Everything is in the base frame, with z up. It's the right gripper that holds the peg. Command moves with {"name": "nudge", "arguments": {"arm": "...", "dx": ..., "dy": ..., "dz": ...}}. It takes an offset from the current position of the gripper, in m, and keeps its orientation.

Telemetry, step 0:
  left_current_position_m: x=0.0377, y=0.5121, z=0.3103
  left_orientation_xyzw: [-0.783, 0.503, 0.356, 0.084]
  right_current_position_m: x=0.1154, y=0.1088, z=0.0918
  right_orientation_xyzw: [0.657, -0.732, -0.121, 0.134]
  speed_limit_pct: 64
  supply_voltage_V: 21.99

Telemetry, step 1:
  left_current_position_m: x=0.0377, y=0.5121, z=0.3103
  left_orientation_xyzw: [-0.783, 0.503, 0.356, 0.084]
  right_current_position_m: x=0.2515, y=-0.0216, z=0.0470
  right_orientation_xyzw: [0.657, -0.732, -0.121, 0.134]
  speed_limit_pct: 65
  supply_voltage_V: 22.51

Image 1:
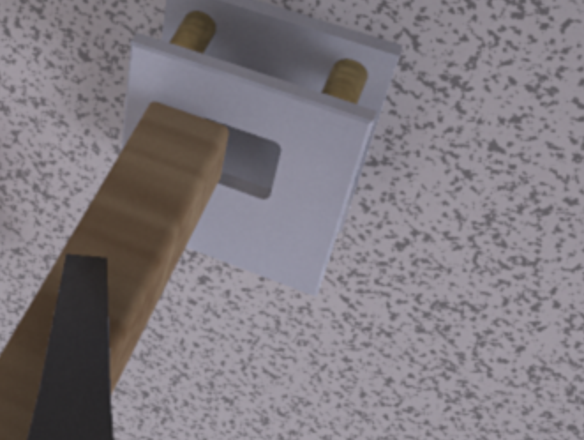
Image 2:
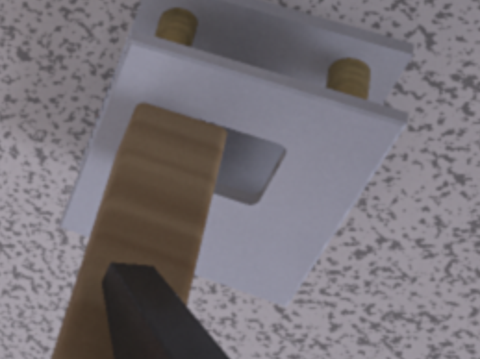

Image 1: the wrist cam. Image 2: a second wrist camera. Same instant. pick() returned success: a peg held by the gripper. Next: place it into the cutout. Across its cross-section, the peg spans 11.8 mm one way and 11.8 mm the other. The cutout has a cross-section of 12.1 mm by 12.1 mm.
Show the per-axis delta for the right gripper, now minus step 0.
x=0.1361, y=-0.1304, z=-0.0448

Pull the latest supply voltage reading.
22.51 V

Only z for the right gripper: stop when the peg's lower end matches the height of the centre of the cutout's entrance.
{"name": "nudge", "arguments": {"arm": "right", "dx": 0.0000, "dy": 0.0000, "dz": -0.0002}}
